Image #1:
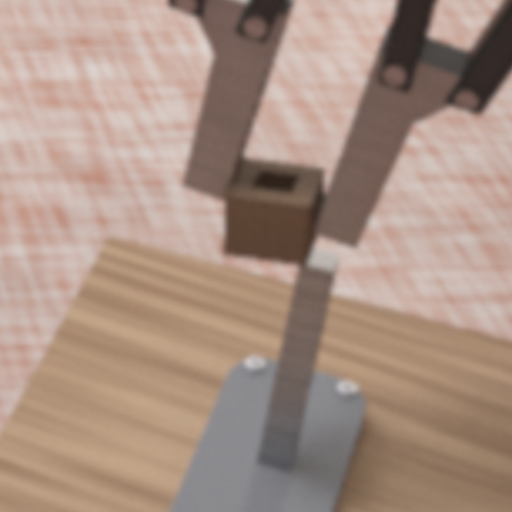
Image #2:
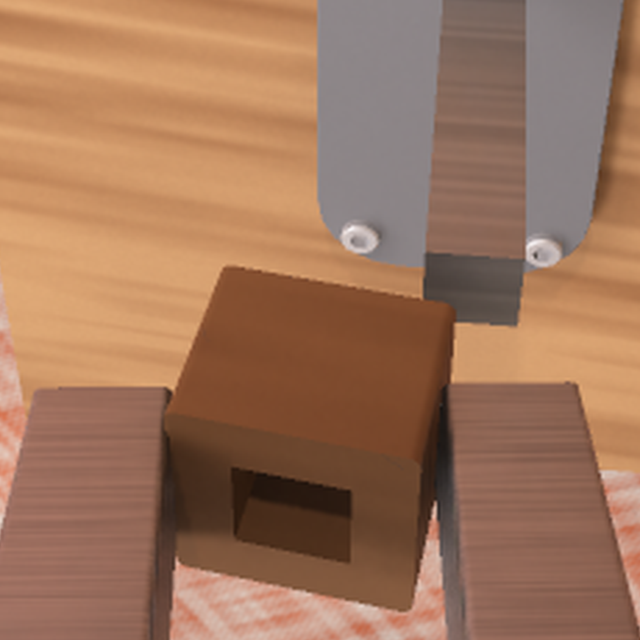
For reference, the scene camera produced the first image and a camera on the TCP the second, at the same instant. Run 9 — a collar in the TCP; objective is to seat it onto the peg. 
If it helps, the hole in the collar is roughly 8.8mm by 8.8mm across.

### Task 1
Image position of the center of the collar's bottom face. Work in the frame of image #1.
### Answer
(272, 241)
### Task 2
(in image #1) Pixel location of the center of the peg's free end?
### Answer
(319, 258)
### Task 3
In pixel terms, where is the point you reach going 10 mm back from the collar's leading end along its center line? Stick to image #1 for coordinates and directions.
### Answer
(274, 200)
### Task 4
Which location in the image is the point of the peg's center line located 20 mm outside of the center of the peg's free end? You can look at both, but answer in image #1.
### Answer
(337, 179)
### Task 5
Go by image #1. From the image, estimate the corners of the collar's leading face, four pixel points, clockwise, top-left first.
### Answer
(240, 216), (322, 227), (306, 267), (221, 255)
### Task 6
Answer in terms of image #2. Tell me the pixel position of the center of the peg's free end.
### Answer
(472, 290)
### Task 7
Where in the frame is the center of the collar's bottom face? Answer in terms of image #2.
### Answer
(337, 361)
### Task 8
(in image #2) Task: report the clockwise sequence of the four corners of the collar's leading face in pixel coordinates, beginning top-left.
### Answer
(222, 261), (457, 302), (445, 455), (229, 414)
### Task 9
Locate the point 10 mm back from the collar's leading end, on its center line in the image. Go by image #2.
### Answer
(307, 463)
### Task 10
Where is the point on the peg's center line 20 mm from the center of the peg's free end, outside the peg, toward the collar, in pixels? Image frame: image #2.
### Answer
(464, 505)
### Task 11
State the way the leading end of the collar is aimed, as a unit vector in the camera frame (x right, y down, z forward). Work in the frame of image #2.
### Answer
[0.22, -0.59, 0.77]
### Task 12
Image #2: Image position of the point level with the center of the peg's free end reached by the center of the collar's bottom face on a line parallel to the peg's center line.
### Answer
(342, 322)
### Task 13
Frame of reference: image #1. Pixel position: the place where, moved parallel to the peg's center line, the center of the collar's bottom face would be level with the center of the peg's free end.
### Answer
(269, 257)
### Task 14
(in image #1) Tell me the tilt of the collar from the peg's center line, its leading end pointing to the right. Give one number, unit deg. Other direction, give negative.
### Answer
7
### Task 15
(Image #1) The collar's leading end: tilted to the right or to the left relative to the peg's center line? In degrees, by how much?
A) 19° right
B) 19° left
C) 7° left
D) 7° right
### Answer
D
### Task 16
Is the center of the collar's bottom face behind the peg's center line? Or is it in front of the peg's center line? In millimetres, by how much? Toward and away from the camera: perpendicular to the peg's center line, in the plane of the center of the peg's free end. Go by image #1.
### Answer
In front, 4 mm
